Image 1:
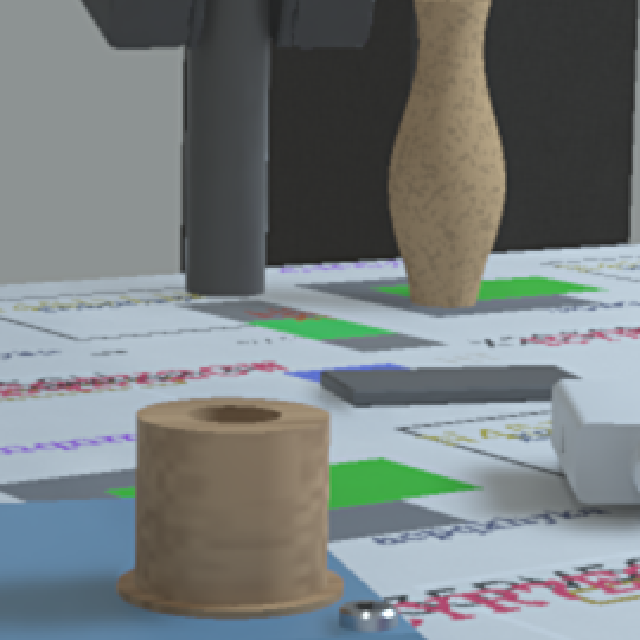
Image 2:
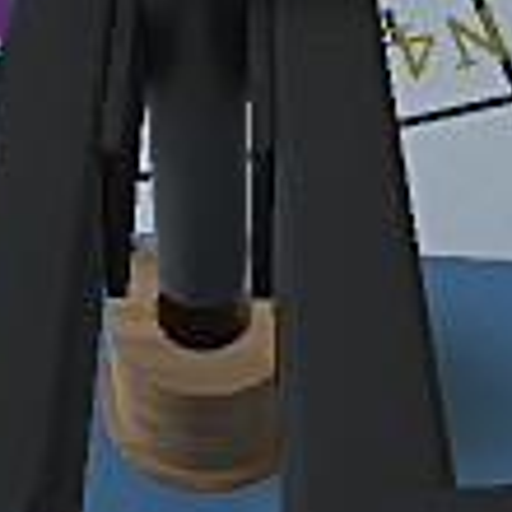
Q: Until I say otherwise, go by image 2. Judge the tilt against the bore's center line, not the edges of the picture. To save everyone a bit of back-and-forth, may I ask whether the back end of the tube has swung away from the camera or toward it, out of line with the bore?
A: Away
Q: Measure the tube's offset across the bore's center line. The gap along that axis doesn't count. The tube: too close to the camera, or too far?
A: Too close
